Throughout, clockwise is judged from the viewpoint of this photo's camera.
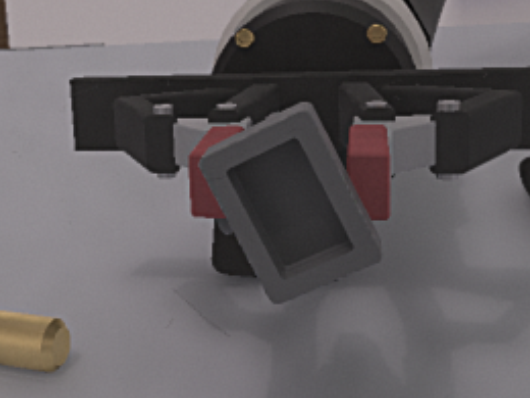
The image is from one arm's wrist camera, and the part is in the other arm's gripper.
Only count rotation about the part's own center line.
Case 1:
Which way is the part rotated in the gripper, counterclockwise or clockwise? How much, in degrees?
Counterclockwise, 26°
